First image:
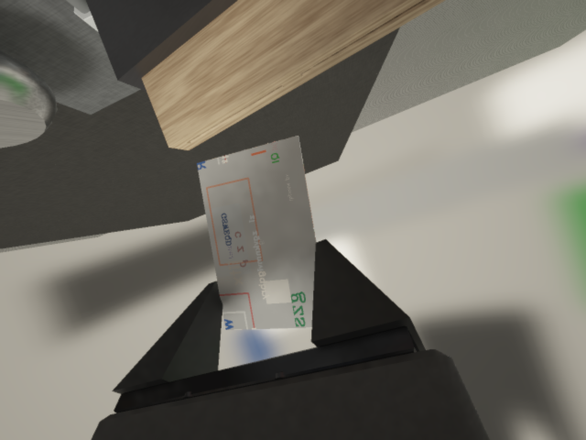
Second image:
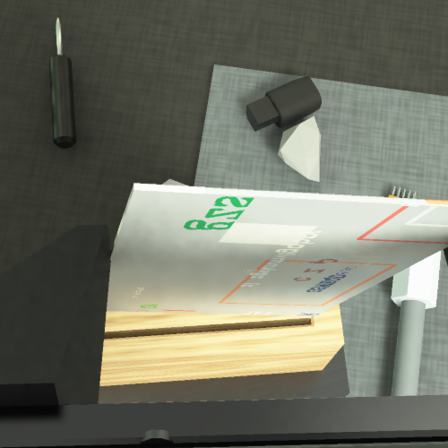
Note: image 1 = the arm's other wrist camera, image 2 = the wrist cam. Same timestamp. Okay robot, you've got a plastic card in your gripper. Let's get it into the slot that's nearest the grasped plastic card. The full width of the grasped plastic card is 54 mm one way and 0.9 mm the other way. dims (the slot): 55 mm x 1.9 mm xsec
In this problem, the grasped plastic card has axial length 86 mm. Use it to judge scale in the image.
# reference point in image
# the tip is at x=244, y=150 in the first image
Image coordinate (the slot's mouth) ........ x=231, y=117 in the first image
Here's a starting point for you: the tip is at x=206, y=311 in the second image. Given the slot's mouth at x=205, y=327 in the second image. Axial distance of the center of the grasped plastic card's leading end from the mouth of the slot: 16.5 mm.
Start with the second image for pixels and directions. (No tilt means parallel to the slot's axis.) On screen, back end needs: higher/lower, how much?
Higher, 4.4°

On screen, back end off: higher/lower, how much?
Lower, 4.4°

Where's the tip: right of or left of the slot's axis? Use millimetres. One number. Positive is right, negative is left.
0

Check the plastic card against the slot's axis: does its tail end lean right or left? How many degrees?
right, 10.4°

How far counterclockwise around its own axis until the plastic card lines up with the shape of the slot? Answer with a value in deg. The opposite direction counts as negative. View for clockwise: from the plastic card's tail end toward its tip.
3.1

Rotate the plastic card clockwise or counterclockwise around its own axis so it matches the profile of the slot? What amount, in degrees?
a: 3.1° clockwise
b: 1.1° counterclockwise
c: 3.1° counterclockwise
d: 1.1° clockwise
c
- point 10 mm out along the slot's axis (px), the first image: x=239, y=137
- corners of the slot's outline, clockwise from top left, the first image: x=189, y=141, x=280, y=86, x=281, y=88, x=191, y=142
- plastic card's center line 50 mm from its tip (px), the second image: x=263, y=261
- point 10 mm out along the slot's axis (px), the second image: x=205, y=318
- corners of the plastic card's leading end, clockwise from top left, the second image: x=98, y=307, x=309, y=312, x=310, y=316, x=98, y=311
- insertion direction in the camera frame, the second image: [-0.02, 0.32, 0.95]
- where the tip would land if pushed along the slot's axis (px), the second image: x=205, y=328
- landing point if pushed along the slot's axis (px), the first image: x=231, y=117

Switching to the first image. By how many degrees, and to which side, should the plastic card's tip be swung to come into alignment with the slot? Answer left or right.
11.3 degrees, left

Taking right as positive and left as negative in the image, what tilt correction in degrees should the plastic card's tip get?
-11.3°
